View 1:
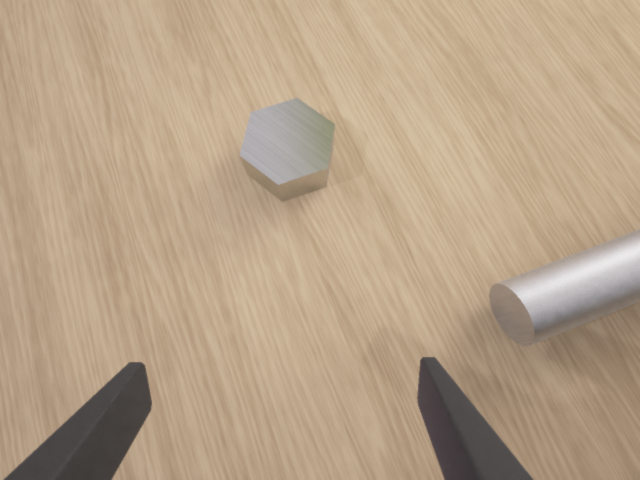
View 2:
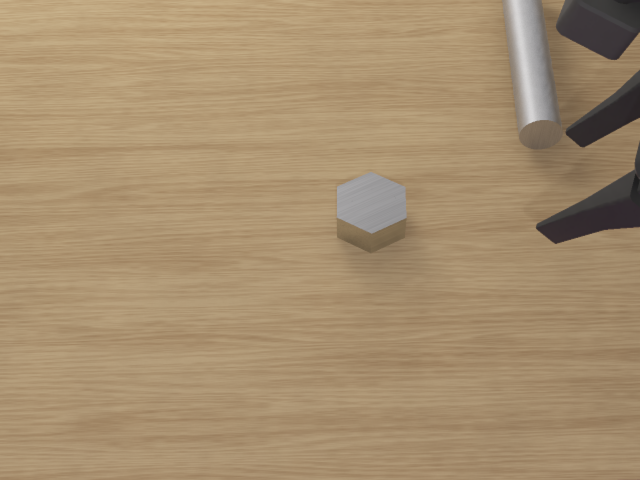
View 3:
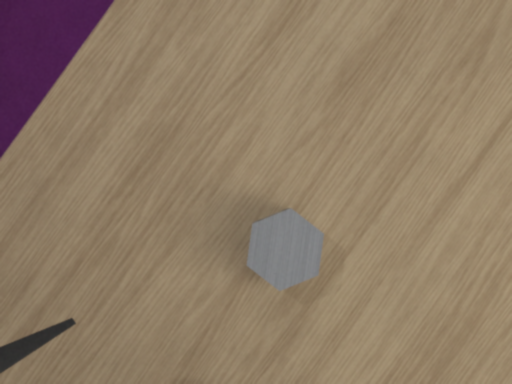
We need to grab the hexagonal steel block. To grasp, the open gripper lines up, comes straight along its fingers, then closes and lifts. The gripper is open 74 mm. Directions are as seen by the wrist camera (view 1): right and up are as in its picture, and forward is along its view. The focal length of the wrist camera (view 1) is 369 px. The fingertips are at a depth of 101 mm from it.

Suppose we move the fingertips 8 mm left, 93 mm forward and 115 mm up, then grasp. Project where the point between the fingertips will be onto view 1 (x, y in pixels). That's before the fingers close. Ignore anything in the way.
(286, 95)

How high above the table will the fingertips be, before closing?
25 mm

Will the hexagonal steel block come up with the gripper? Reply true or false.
false
